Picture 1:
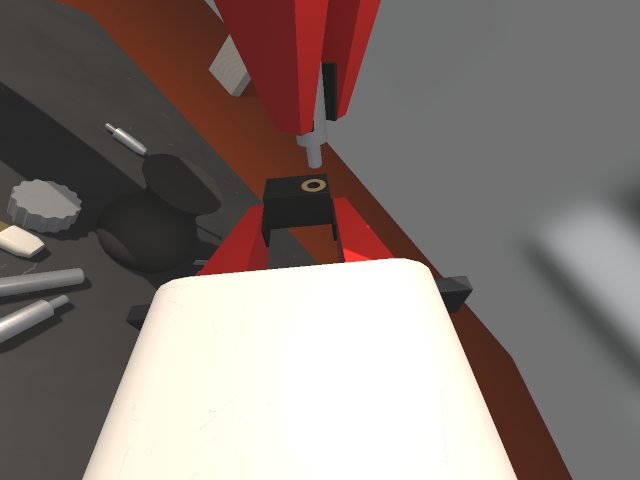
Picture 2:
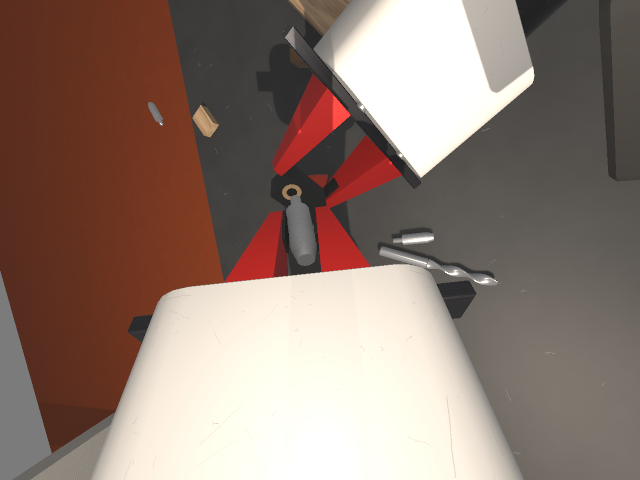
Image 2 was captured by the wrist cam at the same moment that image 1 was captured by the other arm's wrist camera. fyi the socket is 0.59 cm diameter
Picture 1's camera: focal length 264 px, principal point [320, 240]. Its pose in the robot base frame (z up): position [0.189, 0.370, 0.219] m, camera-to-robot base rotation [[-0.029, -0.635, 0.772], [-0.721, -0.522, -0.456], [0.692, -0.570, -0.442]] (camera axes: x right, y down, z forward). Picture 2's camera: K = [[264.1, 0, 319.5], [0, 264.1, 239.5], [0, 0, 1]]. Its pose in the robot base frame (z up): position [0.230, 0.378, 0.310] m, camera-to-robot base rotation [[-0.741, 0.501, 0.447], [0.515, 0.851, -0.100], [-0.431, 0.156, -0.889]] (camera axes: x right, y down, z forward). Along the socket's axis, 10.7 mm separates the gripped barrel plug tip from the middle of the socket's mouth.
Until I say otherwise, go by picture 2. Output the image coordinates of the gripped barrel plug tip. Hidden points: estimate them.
[295, 198]
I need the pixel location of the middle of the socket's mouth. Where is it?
[291, 192]
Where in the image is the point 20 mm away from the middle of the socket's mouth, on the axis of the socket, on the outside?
[293, 215]
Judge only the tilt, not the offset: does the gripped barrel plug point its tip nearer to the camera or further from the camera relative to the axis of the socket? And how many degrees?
0 degrees
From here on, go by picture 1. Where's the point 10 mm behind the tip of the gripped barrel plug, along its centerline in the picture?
[312, 142]
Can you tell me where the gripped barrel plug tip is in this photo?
[315, 166]
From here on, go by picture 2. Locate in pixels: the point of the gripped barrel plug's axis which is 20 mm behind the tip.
[299, 223]
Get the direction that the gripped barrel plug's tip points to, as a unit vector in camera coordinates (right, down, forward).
[-0.17, -0.71, 0.68]
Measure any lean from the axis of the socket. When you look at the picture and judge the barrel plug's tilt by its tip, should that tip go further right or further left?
The tip should go further right.
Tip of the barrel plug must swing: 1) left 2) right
2
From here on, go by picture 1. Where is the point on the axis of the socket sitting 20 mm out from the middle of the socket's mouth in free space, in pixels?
[309, 140]
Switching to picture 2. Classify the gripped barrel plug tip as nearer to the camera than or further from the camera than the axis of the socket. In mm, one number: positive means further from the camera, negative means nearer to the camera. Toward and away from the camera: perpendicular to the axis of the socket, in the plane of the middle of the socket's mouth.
-4
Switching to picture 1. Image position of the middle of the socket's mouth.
[313, 185]
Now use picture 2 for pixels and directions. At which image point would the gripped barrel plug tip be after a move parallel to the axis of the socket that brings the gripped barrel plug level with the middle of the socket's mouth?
[294, 186]
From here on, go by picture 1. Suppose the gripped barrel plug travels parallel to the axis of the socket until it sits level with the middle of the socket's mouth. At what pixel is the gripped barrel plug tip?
[317, 189]
